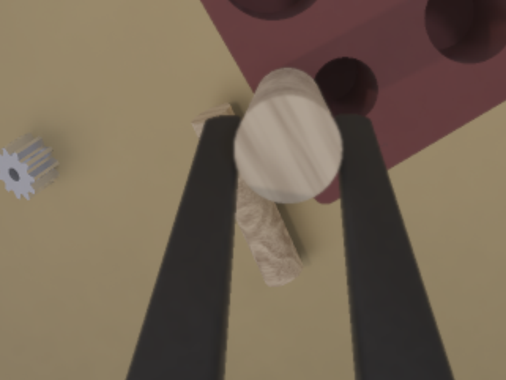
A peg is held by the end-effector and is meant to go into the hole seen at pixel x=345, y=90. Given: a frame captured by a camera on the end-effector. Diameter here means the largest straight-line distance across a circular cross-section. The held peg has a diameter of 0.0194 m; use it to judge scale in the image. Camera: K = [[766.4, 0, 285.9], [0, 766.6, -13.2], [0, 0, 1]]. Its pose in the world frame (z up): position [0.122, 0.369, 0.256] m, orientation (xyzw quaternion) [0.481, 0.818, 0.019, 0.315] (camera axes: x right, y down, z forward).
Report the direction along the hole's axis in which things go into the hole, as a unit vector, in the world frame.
[0.54, -0.34, -0.77]

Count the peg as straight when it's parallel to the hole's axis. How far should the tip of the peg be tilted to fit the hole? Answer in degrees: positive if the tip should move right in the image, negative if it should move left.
-4.0°

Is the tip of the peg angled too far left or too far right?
Too far right

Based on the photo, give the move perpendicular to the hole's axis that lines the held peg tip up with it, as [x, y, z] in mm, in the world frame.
[-7.4, 11.7, -10.3]

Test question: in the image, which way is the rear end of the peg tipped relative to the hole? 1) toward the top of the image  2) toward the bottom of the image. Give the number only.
1

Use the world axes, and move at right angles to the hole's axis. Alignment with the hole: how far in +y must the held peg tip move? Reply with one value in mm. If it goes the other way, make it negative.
11.7

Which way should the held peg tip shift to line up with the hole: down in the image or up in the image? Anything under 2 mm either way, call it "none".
Up

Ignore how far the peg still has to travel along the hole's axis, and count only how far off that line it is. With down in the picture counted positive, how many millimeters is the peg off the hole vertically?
2.8 mm

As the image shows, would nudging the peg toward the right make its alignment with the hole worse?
No

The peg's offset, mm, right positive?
-17.0 mm
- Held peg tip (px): (287, 101)
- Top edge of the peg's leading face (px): (287, 67)
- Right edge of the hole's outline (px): (378, 89)
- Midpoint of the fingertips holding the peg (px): (287, 125)
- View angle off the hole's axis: 12.3 deg
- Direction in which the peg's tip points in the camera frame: [0.00, 0.05, 1.00]
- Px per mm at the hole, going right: 3.4

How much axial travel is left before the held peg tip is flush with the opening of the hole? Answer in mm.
Can't tell exactly when looking along the axis: about 0 to 18 mm. A side view would help.
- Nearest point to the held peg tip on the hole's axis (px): (345, 90)
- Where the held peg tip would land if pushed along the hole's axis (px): (287, 100)
